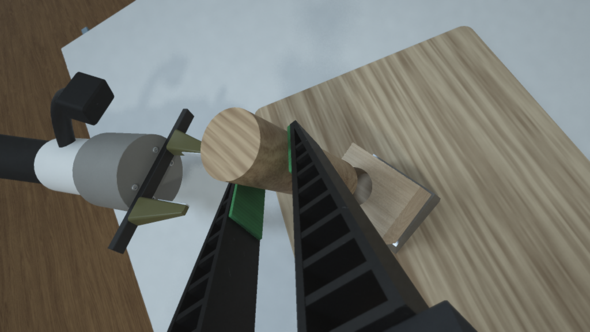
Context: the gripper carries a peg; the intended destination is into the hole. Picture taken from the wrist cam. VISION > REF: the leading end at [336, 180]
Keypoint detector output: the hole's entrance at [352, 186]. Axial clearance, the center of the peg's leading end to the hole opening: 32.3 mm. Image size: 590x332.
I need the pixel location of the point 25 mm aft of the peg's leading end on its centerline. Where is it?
[320, 175]

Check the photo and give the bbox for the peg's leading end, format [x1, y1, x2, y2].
[316, 159, 357, 202]

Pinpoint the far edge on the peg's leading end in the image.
[318, 174]

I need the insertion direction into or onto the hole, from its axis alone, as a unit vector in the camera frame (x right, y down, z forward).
[0.48, 0.17, 0.86]

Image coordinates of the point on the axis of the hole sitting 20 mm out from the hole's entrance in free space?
[343, 183]

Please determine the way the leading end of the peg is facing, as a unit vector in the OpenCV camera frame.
[0.48, 0.17, 0.86]

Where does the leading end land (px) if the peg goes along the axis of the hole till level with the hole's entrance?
[353, 186]

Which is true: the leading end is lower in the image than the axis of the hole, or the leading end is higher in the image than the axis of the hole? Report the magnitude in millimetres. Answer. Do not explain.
0.0 mm

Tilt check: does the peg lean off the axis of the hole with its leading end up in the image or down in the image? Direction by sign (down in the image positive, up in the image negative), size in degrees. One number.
0
